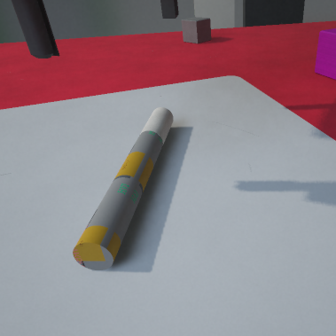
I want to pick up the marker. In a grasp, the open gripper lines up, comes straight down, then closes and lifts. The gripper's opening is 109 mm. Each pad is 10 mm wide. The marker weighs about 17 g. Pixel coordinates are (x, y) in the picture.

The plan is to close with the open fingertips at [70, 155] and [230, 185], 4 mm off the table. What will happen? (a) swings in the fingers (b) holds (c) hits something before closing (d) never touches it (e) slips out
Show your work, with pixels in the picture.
Way in: clear.
The fingers overlap it by 12 mm from their tips.
Width at the pads: 19 mm
Once gripped, the pads press on it head-on.
Weight: about 17 g
Center of mass: [138, 165], 3 mm horizontally from the middle of where it's gripped
The pads can hold that.
Answer: b
